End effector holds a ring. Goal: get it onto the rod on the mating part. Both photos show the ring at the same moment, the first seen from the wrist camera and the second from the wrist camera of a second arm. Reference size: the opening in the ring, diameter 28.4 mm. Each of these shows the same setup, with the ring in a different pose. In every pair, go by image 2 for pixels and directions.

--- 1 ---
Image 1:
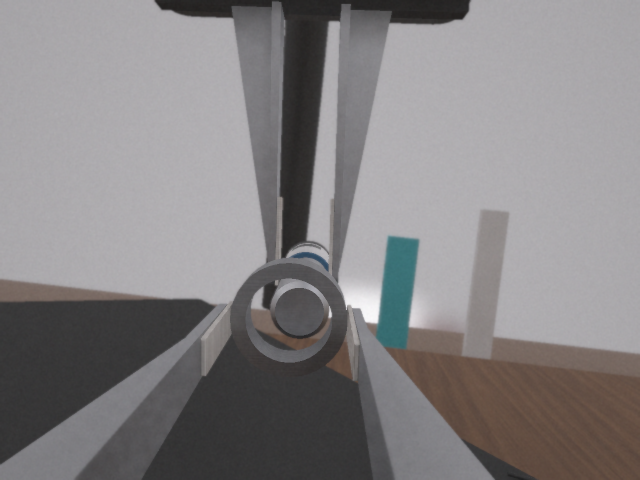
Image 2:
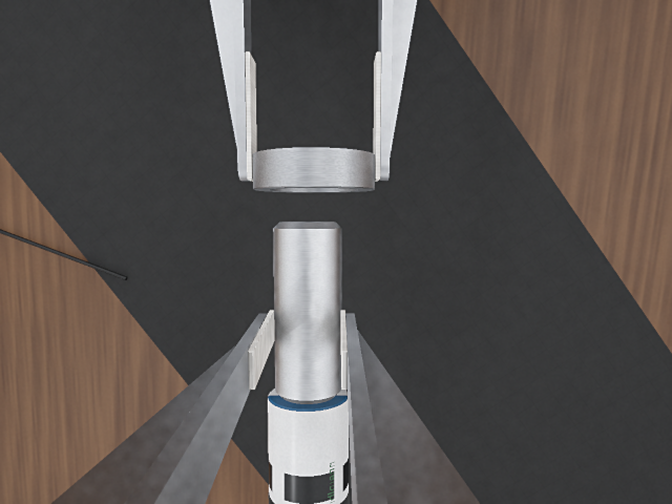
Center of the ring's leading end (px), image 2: (314, 190)

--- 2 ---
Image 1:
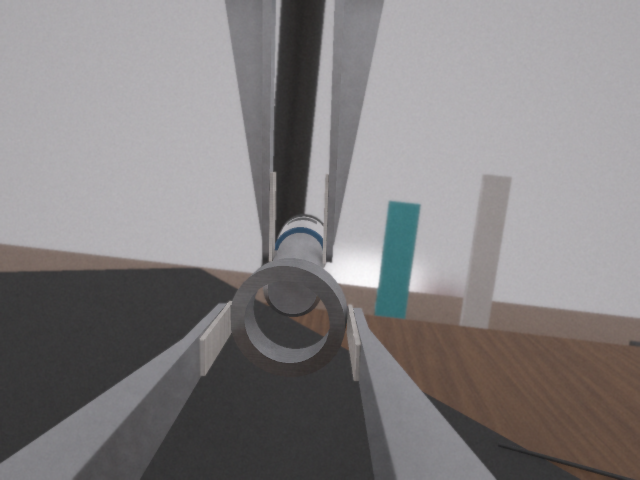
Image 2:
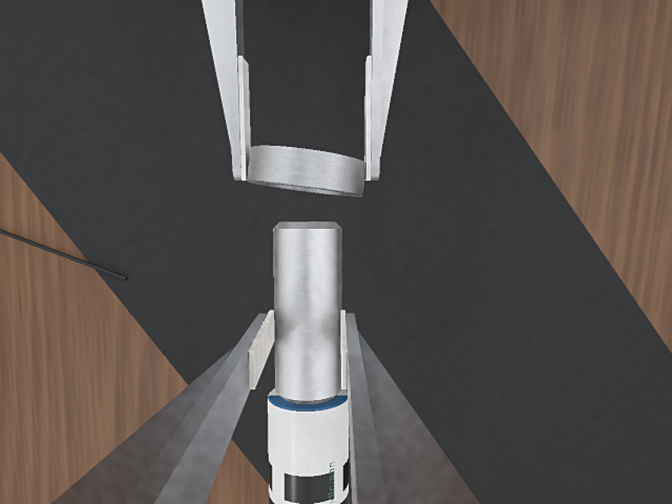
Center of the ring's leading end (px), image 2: (305, 189)

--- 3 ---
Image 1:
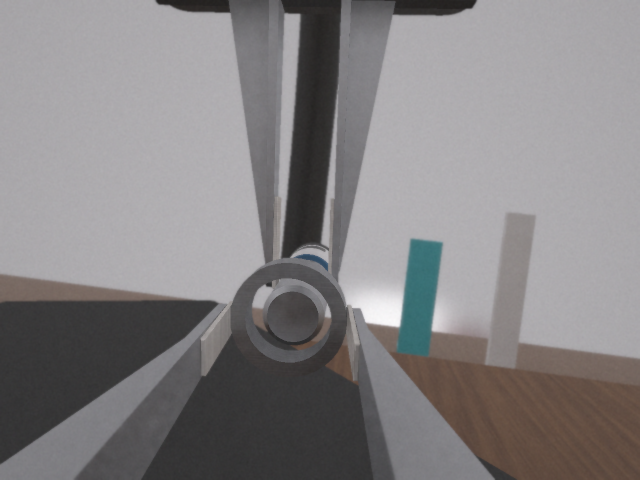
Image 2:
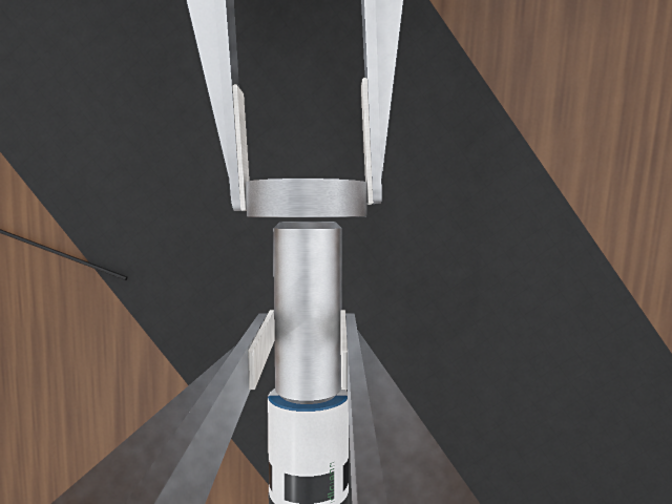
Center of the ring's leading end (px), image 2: (307, 216)

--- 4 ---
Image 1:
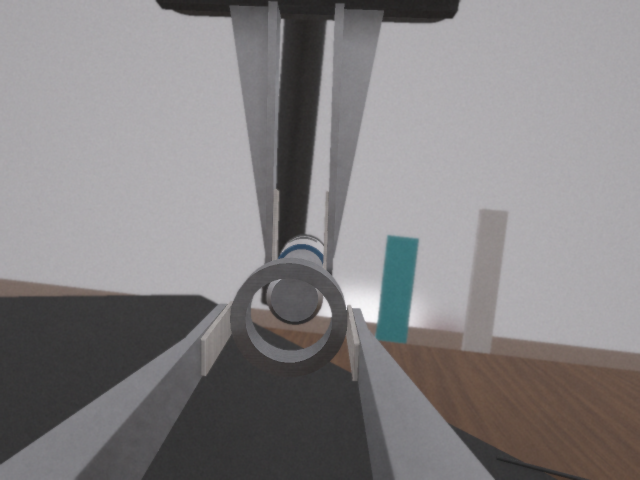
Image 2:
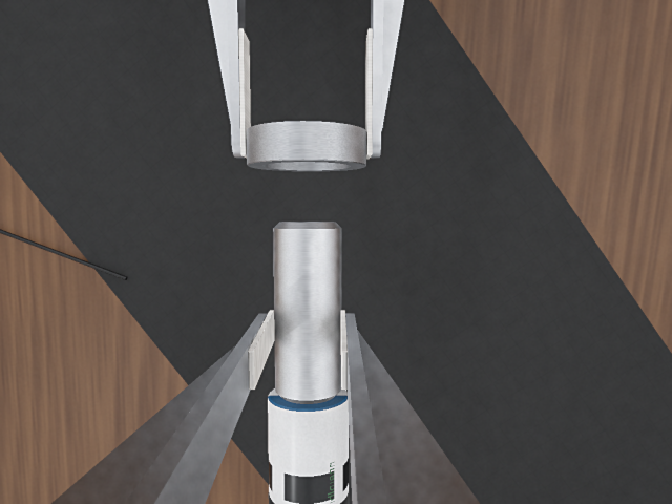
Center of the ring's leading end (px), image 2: (307, 166)

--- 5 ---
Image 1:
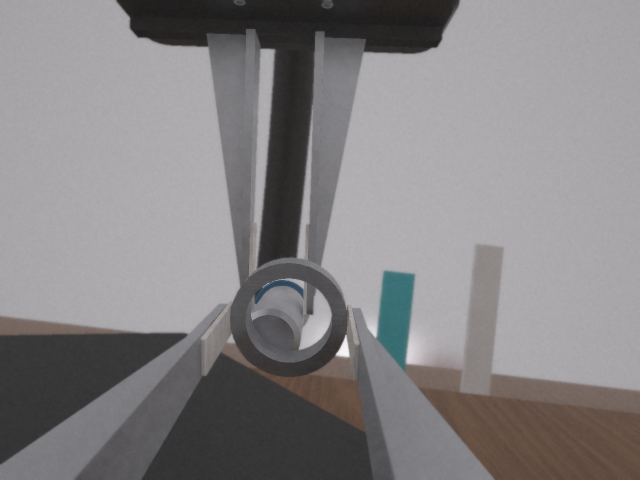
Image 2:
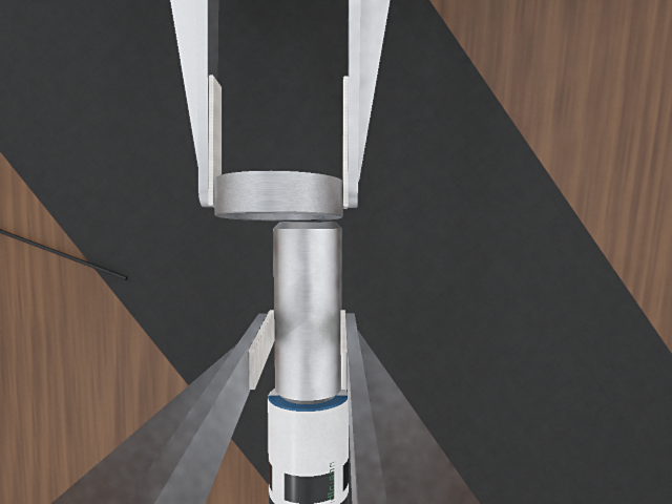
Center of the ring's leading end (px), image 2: (279, 217)

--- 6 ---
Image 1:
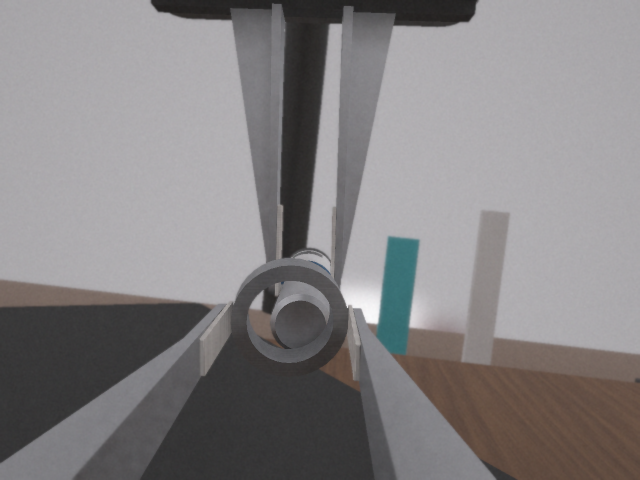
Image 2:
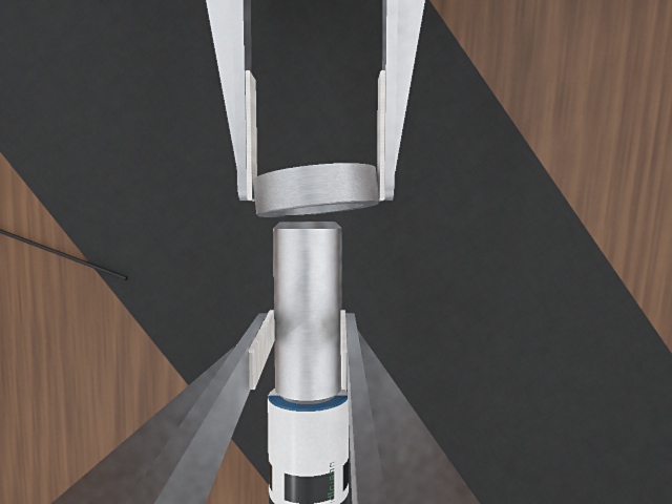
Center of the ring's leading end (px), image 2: (318, 209)
